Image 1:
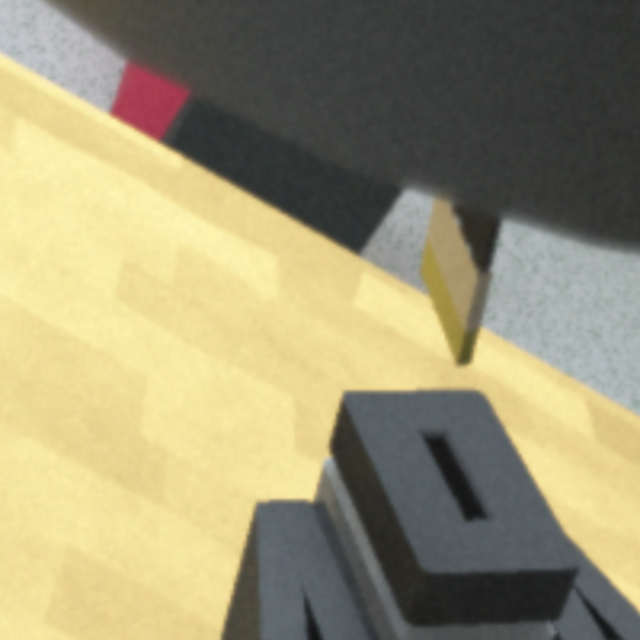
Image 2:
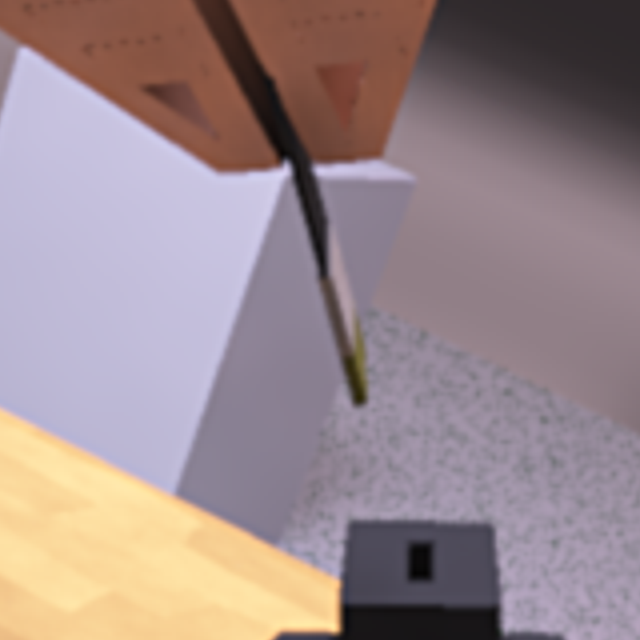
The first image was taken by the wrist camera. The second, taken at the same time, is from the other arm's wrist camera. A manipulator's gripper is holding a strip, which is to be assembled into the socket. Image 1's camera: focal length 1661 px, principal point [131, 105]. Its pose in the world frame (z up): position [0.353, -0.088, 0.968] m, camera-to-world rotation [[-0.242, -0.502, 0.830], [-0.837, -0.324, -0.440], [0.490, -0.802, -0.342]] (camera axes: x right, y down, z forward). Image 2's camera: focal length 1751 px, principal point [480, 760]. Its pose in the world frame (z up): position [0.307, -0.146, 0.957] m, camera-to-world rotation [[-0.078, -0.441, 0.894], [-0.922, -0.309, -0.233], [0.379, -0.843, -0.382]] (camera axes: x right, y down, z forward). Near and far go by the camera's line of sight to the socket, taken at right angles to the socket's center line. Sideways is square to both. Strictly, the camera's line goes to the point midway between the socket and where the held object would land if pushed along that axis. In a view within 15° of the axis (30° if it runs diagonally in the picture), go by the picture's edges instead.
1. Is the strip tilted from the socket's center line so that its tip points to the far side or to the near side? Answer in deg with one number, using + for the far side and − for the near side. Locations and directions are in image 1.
+21

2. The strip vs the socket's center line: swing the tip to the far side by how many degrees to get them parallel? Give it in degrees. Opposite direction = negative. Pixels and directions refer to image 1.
-21
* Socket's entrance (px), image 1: [455, 474]
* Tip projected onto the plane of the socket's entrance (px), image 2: [361, 559]

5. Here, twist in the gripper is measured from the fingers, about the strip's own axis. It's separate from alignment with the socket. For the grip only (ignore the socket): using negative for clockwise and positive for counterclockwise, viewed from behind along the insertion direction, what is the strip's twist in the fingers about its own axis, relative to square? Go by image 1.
16°

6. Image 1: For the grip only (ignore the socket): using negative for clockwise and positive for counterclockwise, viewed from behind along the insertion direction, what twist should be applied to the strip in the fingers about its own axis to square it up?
-16°

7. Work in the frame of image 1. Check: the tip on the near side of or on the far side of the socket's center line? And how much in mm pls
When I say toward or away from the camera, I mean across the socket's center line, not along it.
2.2 mm to the near side

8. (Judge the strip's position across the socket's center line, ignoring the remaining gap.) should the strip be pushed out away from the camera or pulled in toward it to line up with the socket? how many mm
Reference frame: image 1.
pushed out away from the camera, 2.2 mm
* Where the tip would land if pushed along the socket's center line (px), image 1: [397, 474]
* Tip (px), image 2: [360, 377]
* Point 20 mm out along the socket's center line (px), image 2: [422, 291]
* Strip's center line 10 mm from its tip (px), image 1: [465, 223]
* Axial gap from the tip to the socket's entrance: 13.8 mm
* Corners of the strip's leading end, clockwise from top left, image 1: [419, 271], [434, 269], [471, 364], [456, 367]
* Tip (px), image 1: [445, 317]
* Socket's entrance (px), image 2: [420, 560]
